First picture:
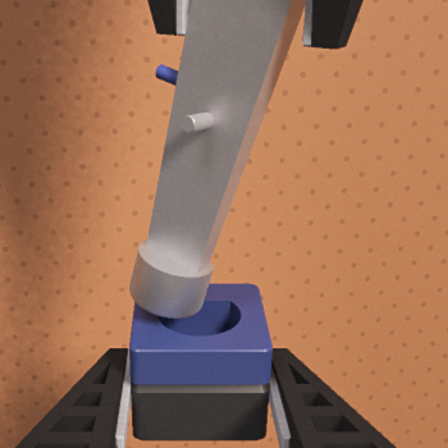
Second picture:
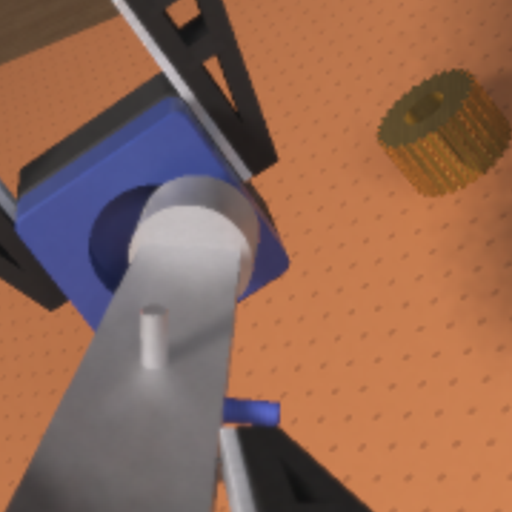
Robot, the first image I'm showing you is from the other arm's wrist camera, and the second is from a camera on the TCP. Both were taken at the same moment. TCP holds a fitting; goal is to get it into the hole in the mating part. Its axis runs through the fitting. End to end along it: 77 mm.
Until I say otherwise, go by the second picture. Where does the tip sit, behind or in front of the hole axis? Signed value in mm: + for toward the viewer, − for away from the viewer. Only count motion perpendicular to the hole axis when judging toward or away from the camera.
+3

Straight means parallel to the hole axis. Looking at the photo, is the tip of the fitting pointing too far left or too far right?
It's pointing too far right.

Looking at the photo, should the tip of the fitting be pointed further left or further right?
It should be pointed further left.

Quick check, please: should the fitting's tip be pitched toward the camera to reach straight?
No

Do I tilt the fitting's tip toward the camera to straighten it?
No.

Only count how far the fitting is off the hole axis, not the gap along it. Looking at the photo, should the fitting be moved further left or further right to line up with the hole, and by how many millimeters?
Further left, 7 mm

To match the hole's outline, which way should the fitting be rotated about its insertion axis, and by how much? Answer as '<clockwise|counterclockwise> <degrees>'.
counterclockwise 34

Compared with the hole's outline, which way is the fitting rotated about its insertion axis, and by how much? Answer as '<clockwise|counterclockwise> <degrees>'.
clockwise 34
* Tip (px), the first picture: (165, 297)
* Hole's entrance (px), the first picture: (199, 313)
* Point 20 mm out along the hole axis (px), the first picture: (200, 226)
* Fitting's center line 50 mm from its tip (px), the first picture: (230, 61)
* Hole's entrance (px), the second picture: (153, 246)
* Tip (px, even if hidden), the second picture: (200, 227)
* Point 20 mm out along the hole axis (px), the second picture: (164, 304)
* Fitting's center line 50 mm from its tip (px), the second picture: (138, 436)
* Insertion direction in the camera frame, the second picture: [-0.01, -0.36, 0.93]
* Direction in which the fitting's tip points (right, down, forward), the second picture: [0.21, -0.45, 0.87]
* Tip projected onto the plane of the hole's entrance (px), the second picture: (197, 217)
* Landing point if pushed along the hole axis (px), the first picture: (165, 313)
